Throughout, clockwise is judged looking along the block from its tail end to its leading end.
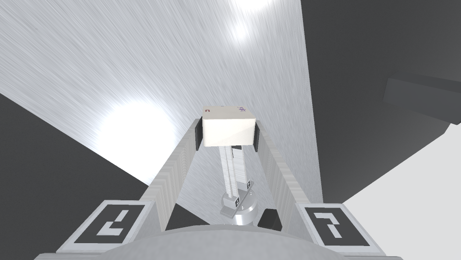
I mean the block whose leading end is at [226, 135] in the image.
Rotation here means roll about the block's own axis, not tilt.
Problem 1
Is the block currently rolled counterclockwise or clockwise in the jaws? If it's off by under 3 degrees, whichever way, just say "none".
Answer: Counterclockwise
